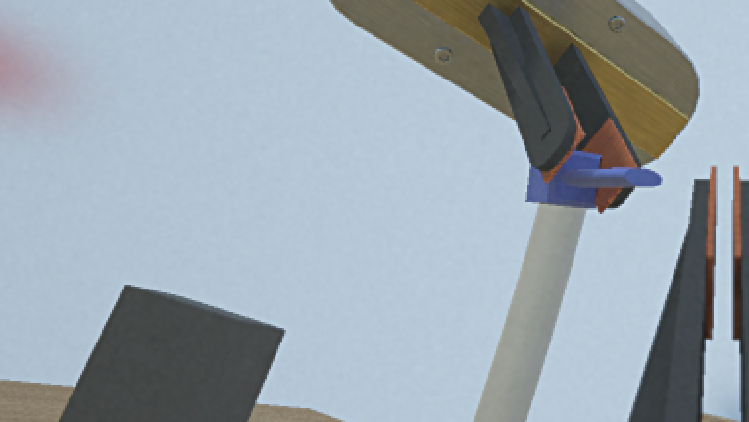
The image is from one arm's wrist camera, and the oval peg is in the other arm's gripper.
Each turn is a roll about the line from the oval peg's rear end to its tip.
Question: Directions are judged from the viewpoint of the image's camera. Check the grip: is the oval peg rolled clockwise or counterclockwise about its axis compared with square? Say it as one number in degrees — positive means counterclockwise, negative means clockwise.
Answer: 20

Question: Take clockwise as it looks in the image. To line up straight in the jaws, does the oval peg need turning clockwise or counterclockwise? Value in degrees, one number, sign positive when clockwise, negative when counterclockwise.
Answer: 20
